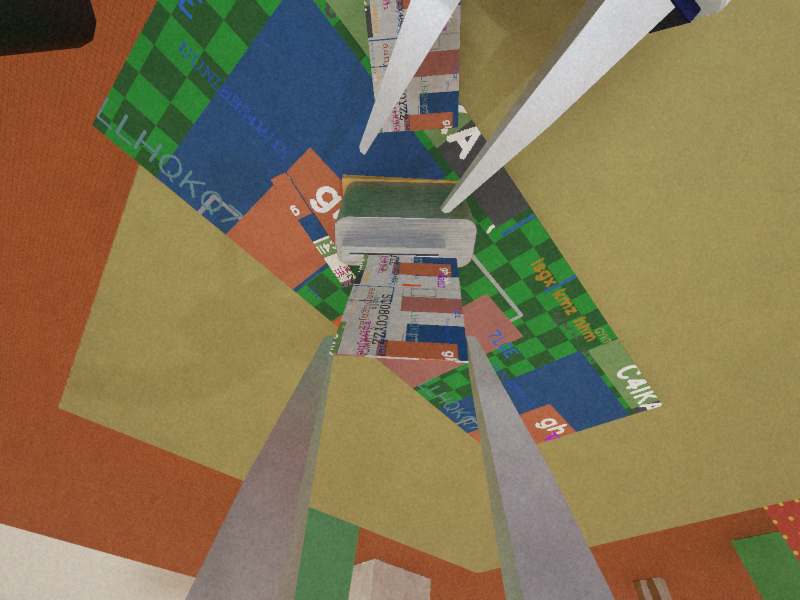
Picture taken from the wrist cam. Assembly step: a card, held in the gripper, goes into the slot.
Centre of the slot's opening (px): (393, 254)
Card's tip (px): (410, 256)
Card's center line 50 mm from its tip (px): (404, 305)
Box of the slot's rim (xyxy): [351, 253, 436, 256]
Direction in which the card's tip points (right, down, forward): [0.08, -0.55, 0.83]
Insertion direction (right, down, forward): [0.00, -0.62, 0.78]
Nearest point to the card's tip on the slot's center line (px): (393, 262)
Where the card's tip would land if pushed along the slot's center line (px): (409, 249)
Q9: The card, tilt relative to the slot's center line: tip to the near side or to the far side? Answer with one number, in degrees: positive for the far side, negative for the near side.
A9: 5
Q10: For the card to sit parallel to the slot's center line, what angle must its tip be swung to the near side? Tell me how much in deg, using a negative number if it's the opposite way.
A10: 5
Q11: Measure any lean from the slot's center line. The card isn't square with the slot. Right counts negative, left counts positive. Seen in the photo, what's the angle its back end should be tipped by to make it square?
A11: -4°
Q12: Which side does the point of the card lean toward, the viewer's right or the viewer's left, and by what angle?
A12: The viewer's right, 4°
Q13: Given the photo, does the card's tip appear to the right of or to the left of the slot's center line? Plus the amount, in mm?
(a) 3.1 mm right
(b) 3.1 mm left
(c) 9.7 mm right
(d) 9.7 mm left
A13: c
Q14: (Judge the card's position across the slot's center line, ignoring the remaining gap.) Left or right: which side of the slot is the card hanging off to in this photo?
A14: right
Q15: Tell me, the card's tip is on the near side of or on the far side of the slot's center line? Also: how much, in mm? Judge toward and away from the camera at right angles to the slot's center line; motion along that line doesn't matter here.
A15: Near side, 3.8 mm
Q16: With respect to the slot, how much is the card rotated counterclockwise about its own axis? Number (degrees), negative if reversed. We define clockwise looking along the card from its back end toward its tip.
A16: 1
